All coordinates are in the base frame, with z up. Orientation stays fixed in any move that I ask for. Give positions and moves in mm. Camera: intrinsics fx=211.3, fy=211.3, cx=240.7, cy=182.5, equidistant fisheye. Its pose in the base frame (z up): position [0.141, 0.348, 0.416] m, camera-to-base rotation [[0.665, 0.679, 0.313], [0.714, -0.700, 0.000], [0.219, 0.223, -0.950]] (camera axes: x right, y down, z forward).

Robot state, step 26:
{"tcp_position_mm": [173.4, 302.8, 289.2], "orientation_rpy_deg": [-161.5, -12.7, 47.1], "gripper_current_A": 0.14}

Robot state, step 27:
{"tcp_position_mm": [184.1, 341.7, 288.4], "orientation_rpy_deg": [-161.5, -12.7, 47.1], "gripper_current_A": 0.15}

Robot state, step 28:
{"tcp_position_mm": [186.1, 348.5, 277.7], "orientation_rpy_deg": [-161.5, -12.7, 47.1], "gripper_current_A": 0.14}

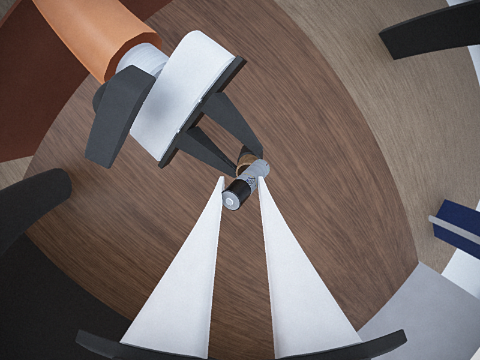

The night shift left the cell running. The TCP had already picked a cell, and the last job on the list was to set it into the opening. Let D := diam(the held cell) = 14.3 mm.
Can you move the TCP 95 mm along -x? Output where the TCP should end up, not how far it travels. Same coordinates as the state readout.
[91.1, 348.5, 277.7]

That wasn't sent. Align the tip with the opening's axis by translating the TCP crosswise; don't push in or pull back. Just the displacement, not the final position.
[-1.4, -12.4, -6.3]
